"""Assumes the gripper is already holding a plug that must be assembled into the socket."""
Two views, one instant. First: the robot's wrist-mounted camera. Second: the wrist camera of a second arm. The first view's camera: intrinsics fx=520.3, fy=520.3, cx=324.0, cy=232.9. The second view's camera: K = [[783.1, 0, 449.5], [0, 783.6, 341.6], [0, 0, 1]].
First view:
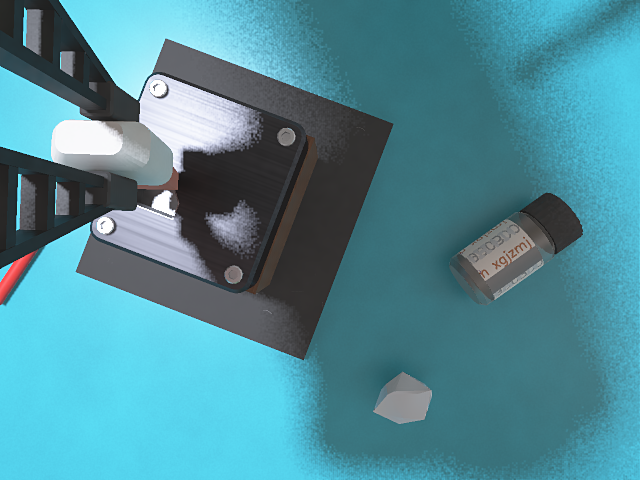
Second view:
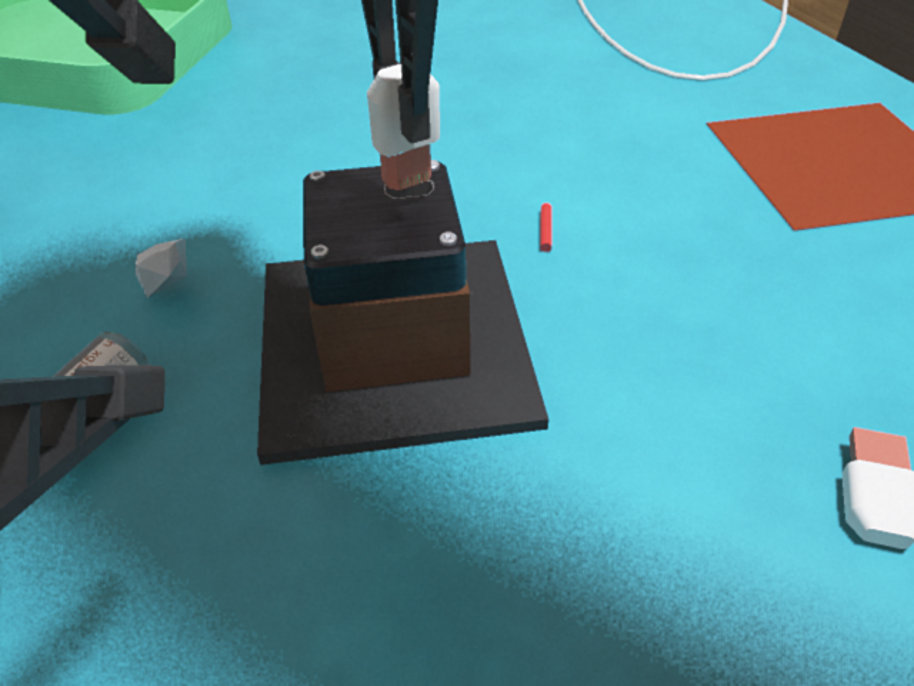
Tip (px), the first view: (149, 175)
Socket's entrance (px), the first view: (151, 196)
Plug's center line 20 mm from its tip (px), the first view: (123, 159)
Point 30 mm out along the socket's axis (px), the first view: (107, 185)
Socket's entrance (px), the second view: (409, 189)
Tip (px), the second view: (408, 179)
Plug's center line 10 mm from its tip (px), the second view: (407, 154)
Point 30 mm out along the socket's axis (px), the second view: (404, 110)
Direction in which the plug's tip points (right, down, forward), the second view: [0.01, 0.65, 0.76]
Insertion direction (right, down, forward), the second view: [0.02, 0.71, 0.70]
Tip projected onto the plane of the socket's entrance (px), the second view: (410, 199)
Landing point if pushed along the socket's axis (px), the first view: (159, 179)
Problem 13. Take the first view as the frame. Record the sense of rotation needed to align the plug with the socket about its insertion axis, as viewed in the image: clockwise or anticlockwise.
clockwise
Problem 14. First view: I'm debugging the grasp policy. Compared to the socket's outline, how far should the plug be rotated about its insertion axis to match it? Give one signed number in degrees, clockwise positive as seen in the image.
19°
